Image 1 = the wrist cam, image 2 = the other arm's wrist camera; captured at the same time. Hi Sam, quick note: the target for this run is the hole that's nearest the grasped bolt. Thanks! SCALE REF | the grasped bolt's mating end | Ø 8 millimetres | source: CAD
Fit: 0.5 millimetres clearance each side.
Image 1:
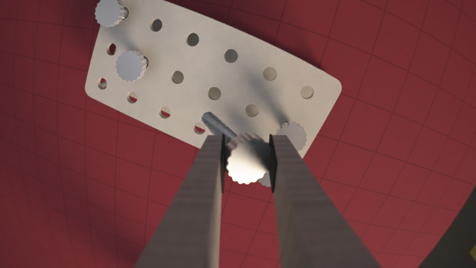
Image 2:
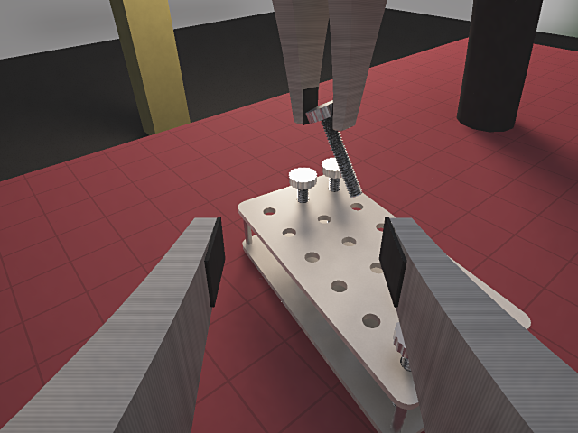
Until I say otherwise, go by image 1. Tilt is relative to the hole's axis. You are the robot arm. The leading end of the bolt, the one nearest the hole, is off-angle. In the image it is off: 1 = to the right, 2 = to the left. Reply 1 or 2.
2

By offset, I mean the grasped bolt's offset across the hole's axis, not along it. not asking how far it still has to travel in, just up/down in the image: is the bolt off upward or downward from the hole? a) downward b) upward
a

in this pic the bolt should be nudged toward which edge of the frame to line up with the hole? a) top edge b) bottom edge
a

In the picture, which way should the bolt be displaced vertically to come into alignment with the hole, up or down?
Up

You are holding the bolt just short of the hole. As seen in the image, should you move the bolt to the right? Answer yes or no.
No

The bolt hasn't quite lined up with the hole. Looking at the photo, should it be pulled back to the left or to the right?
It should be pulled back to the left.

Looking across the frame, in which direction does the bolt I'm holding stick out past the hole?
To the right.
